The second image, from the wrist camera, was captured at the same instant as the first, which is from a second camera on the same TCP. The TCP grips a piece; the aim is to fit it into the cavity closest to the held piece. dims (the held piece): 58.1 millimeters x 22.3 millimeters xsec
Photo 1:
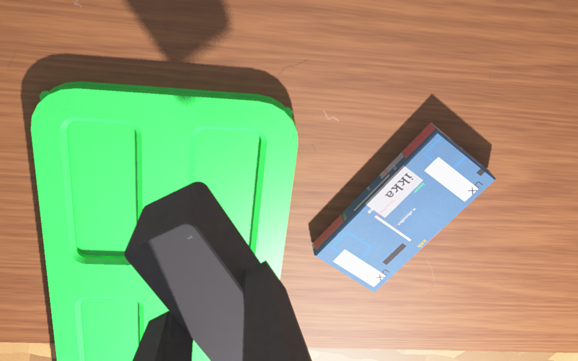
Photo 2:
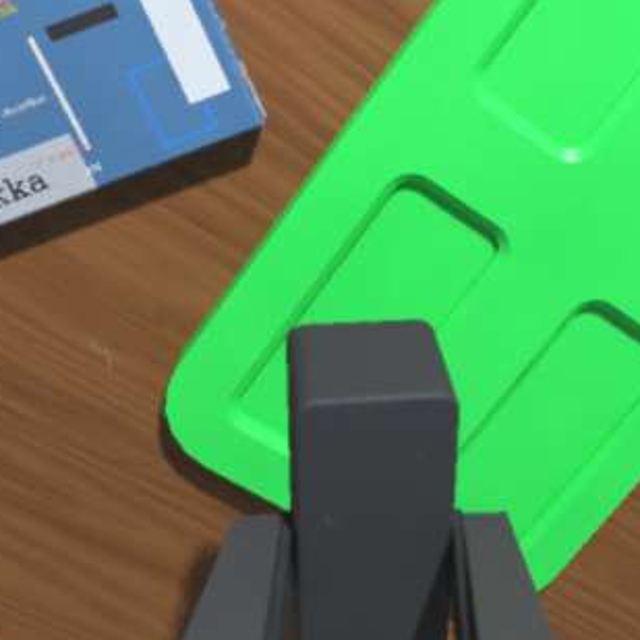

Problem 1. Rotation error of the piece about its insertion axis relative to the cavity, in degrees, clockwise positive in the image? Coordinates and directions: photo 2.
-35

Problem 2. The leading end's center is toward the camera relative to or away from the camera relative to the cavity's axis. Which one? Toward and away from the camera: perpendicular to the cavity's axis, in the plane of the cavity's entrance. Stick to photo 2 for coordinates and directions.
Away

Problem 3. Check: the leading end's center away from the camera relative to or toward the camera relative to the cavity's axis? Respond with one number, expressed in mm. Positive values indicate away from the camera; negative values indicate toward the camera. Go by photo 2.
5.2

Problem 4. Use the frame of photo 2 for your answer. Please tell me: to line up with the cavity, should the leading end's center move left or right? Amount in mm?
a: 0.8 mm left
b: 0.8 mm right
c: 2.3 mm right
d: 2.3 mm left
c

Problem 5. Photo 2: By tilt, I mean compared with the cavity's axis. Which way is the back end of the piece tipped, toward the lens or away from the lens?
Away from the lens

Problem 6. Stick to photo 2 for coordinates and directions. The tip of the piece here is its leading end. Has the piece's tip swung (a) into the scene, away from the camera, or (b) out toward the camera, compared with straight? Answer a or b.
b

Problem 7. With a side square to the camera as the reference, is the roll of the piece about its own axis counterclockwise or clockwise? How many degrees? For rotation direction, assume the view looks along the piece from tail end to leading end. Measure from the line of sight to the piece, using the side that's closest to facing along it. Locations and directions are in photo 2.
Clockwise, 9°

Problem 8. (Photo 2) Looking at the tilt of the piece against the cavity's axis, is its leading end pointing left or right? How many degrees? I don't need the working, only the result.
Left, 5°
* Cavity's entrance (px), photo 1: (224, 202)
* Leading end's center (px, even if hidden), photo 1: (221, 263)
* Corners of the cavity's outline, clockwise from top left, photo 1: (195, 130), (262, 134), (249, 264), (190, 263)
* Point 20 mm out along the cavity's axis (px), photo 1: (224, 231)
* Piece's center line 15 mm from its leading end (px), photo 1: (216, 294)
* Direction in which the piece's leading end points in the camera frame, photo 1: [0.00, -0.48, 0.88]
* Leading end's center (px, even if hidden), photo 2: (359, 480)
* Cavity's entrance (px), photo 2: (366, 330)
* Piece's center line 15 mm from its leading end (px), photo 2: (370, 539)
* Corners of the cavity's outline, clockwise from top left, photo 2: (406, 175), (508, 245), (331, 470), (228, 413)
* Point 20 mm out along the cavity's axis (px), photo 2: (369, 377)
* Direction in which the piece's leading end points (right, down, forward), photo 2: [-0.22, -0.44, 0.87]
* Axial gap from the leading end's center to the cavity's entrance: 45.3 mm
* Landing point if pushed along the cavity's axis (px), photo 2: (355, 355)
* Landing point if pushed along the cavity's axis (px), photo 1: (222, 189)

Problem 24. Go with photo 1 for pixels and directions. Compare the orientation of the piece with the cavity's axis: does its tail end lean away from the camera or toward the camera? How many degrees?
0°

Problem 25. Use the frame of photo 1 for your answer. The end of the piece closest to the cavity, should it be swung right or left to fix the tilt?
It should be swung left.

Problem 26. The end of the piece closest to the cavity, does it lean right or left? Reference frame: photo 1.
It leans right.

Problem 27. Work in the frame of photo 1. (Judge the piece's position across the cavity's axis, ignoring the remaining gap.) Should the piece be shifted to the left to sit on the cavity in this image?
No
